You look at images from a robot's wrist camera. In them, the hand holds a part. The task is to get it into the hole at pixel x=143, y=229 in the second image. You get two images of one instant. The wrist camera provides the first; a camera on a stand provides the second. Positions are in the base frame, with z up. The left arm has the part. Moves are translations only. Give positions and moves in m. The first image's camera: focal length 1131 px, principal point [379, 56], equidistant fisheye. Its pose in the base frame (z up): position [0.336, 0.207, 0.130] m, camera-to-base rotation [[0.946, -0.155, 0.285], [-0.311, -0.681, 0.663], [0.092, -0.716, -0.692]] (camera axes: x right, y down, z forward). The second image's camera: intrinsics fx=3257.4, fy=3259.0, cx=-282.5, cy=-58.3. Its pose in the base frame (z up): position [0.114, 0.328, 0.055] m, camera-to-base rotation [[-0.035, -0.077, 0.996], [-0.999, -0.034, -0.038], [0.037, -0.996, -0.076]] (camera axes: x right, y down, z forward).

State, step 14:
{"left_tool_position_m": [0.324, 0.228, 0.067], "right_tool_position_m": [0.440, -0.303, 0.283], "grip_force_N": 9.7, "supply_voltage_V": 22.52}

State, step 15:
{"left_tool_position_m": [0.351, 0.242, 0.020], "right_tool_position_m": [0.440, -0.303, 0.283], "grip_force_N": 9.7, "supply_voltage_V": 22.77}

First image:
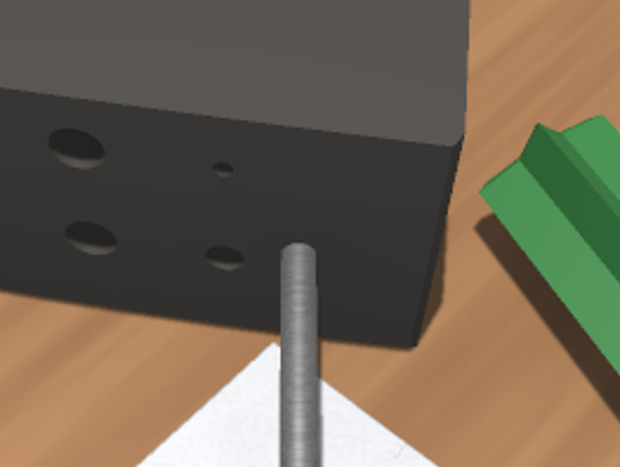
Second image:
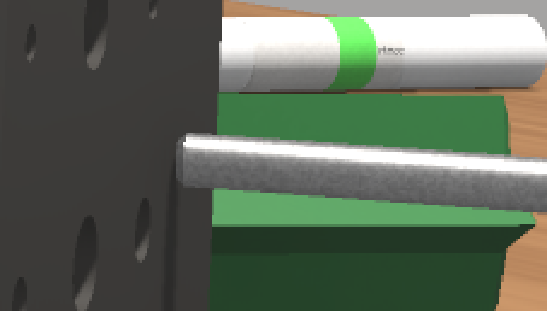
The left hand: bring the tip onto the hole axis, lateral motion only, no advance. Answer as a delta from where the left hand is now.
[-0.008, 0.004, -0.004]

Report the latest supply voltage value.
22.77 V

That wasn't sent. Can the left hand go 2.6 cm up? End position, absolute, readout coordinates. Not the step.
[0.351, 0.242, 0.046]
